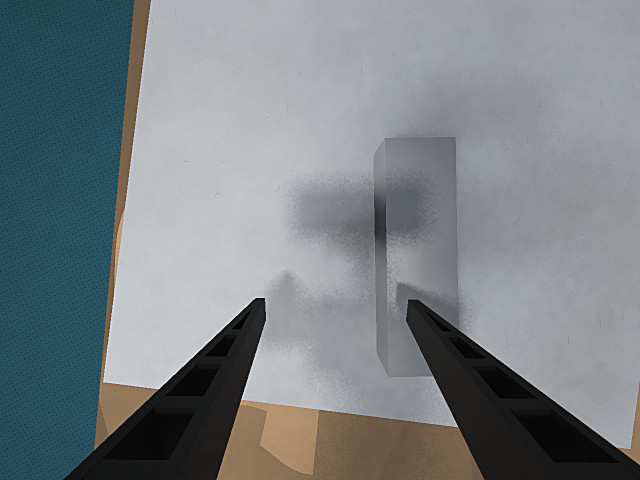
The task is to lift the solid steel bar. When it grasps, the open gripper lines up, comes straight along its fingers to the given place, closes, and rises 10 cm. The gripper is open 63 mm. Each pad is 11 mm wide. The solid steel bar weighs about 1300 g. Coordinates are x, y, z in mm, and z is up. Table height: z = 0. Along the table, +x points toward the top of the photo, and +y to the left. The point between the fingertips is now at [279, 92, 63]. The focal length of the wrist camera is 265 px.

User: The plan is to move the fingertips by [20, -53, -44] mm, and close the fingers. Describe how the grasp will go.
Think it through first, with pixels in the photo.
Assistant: Open fingertips: [366, 256] and [469, 257]
Their height above the table: 18 mm
Way in: clear.
The fingers overlap it by 15 mm from their tips.
Width at the pads: 40 mm
Once gripped, the pads press on it head-on.
Weight: about 1300 g
Center of mass: [412, 255]
The pads can hold that.
Answer: It's held firmly, and lifts cleanly.

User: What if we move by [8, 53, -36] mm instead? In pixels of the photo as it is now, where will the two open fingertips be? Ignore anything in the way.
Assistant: [186, 278] and [294, 279]

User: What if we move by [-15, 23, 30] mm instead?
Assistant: [177, 378] and [366, 379]
